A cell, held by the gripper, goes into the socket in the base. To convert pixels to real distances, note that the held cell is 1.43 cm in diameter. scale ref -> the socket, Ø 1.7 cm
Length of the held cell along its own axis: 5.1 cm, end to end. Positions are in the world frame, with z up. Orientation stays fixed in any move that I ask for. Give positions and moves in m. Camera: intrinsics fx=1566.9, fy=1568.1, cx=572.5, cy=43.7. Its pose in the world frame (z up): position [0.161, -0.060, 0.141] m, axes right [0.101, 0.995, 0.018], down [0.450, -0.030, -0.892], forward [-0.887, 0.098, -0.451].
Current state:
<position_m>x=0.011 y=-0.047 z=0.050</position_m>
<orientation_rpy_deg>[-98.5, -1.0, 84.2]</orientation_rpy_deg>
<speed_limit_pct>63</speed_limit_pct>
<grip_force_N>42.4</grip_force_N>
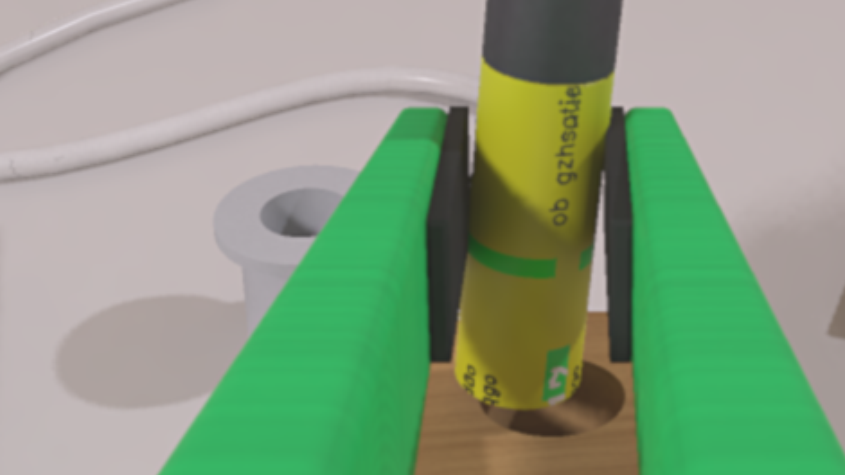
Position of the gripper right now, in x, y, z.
x=0.011 y=-0.047 z=0.050
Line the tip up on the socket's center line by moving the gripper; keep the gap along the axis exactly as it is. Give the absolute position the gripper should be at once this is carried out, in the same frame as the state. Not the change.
x=0.011 y=-0.043 z=0.050
